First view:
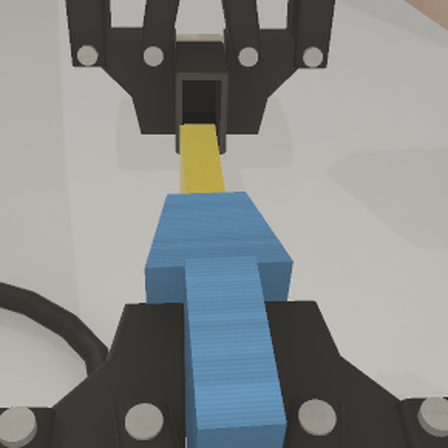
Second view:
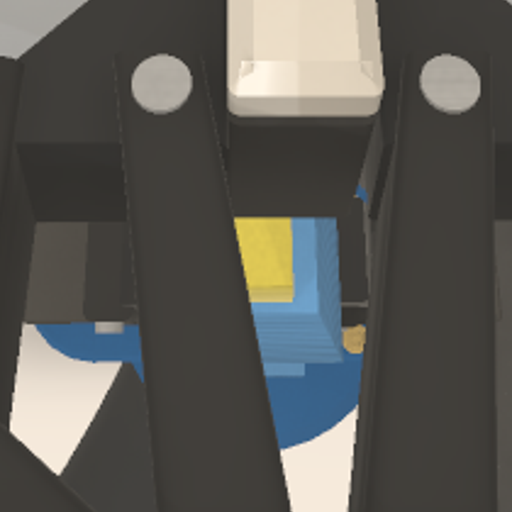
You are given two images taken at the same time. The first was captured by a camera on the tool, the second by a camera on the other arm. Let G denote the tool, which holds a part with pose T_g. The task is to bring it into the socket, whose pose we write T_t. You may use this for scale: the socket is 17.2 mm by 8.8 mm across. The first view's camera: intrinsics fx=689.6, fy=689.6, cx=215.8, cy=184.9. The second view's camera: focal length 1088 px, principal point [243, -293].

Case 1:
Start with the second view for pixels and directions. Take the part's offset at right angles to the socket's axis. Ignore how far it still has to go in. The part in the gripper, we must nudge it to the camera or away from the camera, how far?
Away from the camera, 2.5 mm.
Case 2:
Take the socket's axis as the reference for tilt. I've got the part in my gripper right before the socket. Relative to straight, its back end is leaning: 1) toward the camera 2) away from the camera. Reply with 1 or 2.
2
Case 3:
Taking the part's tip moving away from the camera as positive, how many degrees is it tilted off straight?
-11°
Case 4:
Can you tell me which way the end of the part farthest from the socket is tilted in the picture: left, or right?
Right
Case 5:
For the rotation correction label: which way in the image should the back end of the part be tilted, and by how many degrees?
Left, 2°
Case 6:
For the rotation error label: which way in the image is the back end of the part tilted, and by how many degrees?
Right, 2°
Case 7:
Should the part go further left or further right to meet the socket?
right
